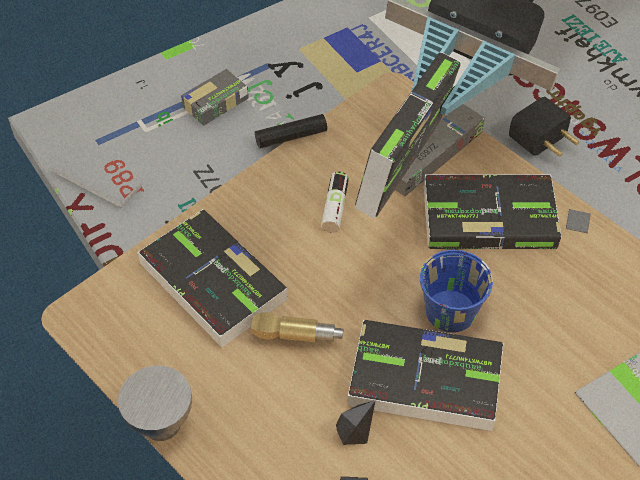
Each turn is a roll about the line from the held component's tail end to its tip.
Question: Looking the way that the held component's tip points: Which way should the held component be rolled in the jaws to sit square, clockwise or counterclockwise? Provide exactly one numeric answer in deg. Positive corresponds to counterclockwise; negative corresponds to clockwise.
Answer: -4
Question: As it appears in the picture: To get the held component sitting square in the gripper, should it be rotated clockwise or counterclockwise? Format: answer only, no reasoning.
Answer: Counterclockwise
